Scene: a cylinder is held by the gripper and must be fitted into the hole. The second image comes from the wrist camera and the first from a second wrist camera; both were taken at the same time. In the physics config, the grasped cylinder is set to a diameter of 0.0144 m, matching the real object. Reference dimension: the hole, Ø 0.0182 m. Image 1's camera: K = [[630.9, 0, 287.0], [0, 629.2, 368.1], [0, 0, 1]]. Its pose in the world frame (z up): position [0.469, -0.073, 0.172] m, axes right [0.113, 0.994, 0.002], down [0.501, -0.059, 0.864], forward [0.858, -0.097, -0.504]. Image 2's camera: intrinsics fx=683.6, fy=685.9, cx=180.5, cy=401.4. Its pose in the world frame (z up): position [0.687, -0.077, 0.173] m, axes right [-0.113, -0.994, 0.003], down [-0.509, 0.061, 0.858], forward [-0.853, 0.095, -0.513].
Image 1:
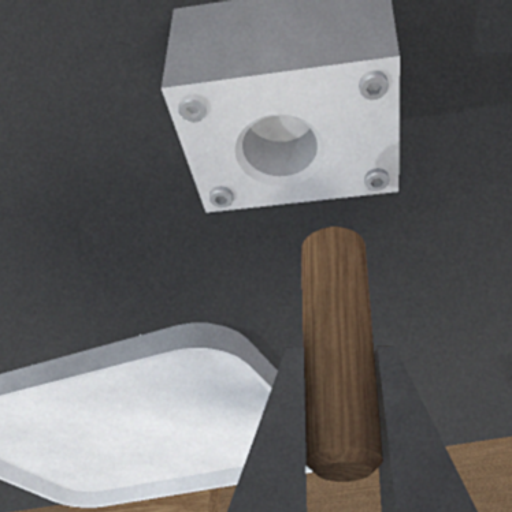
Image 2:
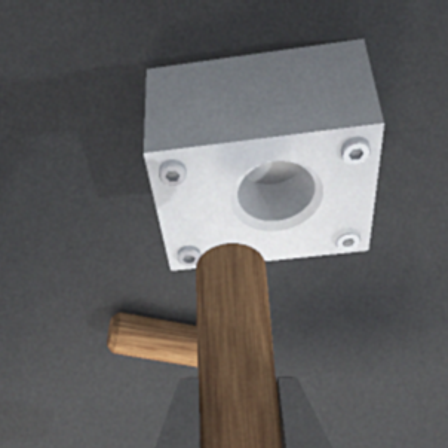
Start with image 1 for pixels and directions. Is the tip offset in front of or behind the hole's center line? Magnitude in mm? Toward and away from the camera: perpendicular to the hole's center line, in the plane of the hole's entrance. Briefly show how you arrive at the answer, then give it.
Image 1: tip at [333, 242], hole at [279, 152]
Image 2: tip at [230, 260], hole at [276, 197]
Let g be the gap along the axis, d the offset away from image 1's camera, and s the offset to the right in image 1
s ≈ 11.9 mm
In image 1 it looks 19.3 mm out along the axis: 0.65 g + 0.76 d - 0.04 s = 19.3
In image 2 it looks 11.0 mm out along the axis: 0.68 g - 0.72 d - 0.11 s = 11.0
Solving: g = 24.0 mm, d = 5.5 mm
=> Behind, 5.5 mm
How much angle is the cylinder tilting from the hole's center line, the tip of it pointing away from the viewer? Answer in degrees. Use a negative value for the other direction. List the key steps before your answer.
If it were straight, the cylinder would be seen about 49° from end-on
It's seen about 49° from end-on
Its rear end leans 49 - 49 = 0°
=> 0
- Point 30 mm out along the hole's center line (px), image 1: [279, 248]
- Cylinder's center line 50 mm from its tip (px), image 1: [343, 445]
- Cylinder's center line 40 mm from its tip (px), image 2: [239, 428]
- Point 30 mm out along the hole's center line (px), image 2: [287, 298]
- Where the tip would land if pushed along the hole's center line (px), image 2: [225, 180]
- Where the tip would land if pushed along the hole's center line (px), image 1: [329, 168]
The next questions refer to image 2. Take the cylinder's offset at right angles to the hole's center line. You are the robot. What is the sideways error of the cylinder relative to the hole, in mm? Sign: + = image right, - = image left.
-11.2 mm
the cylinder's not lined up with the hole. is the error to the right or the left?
to the left
